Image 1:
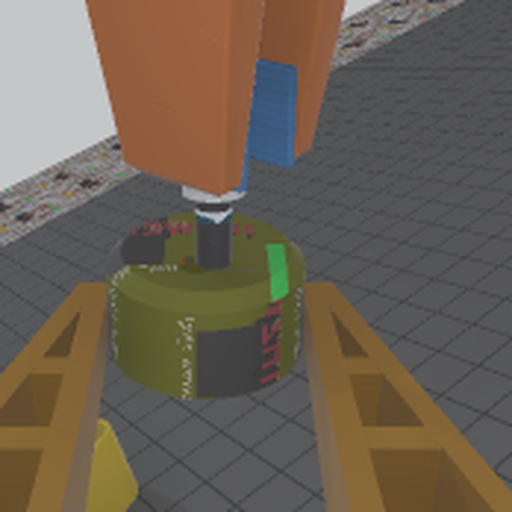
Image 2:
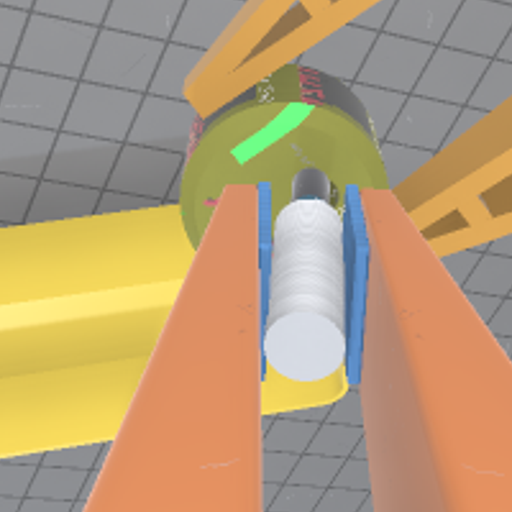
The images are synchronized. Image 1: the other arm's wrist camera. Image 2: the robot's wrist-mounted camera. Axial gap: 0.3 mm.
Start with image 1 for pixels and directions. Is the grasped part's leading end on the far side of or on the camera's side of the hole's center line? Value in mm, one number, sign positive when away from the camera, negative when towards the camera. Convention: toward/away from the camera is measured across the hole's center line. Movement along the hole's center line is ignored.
-0.2

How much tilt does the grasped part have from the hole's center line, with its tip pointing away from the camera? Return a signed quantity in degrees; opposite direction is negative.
-6

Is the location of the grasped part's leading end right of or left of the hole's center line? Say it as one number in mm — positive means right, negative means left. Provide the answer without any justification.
+2.4

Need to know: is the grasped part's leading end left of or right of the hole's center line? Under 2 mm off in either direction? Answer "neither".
Right

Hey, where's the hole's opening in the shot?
(196, 264)

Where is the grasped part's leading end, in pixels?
(213, 262)

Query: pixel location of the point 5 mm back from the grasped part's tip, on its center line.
(213, 229)

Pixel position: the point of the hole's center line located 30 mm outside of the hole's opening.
(195, 59)

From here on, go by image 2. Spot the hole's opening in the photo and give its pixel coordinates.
(320, 196)

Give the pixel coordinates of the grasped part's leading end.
(311, 183)

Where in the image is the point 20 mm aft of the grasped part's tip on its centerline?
(307, 277)

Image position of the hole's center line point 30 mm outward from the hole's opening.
(337, 337)

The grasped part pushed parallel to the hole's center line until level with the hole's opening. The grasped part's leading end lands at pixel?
(310, 182)

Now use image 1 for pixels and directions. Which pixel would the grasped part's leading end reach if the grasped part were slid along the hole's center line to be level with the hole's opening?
(213, 264)

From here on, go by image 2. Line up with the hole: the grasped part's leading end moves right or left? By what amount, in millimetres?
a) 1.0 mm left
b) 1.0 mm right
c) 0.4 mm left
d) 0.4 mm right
b

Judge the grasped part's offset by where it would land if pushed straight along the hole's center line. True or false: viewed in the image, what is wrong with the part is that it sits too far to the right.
False
